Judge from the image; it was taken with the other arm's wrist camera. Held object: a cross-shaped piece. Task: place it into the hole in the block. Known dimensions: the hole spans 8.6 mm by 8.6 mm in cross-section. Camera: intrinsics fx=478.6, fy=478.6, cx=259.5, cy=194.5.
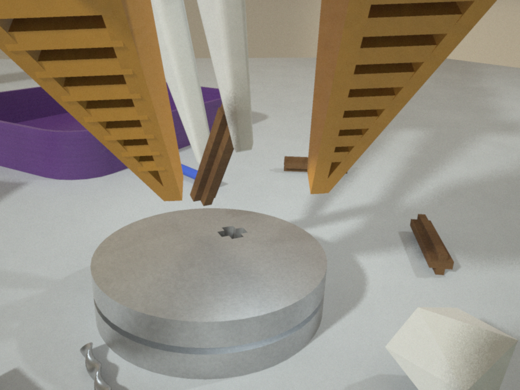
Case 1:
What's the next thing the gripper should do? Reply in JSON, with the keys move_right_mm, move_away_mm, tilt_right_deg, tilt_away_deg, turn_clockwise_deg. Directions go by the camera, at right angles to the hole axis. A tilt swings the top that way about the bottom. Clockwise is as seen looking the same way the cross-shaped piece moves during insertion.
{"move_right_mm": 9.3, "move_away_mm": -5.6, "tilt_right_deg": -15, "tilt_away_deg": 25, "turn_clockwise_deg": 8}

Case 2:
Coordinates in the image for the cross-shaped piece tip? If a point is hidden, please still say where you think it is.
[202, 196]

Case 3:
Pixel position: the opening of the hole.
[232, 232]

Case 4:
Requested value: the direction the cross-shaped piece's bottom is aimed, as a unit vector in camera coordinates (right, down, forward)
[-0.32, 0.67, 0.67]

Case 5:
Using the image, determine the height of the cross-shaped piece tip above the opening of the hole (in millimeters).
9.6

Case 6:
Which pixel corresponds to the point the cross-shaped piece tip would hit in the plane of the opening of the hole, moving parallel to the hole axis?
[202, 224]

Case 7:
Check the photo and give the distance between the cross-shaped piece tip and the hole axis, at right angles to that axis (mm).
10.9
